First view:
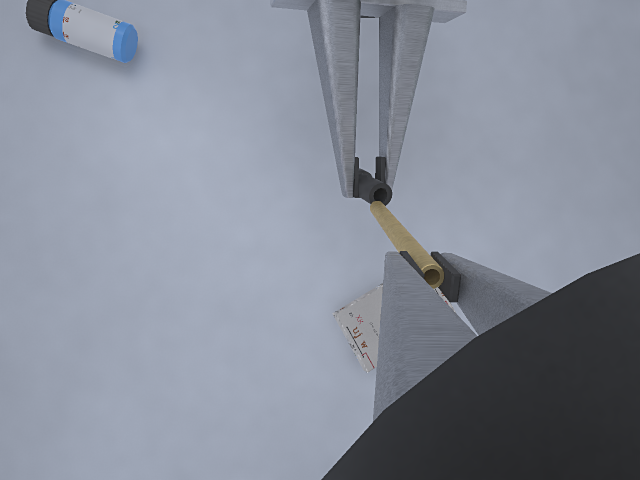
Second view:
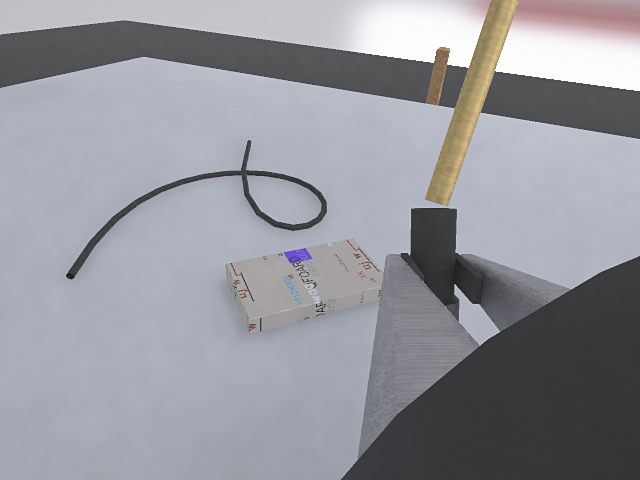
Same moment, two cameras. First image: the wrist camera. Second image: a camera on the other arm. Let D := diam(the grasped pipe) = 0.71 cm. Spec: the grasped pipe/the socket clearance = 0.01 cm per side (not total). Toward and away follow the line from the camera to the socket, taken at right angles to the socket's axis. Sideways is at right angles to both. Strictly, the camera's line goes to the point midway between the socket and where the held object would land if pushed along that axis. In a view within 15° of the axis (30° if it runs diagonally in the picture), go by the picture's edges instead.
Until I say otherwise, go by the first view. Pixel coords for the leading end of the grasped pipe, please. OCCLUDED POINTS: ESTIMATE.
[376, 207]

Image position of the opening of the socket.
[380, 195]

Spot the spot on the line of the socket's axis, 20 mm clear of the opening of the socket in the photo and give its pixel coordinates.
[399, 205]

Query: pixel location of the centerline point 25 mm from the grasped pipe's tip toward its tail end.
[385, 218]

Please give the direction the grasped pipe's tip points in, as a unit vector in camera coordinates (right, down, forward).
[-0.02, -0.26, 0.97]

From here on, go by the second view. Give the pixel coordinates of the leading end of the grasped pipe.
[436, 202]

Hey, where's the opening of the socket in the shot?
[433, 208]

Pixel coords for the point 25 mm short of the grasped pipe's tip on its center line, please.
[464, 119]

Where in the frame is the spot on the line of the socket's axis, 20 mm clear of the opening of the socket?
[435, 137]

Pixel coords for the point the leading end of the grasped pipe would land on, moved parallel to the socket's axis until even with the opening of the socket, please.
[436, 207]

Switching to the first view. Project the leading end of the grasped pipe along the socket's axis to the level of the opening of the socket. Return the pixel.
[375, 207]

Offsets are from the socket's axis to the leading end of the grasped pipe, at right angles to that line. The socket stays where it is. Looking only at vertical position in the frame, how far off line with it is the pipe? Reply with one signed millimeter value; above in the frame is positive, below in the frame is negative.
-6.2 mm

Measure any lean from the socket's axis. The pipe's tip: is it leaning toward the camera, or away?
away

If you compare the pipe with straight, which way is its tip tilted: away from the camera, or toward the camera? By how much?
Away from the camera, 16 degrees
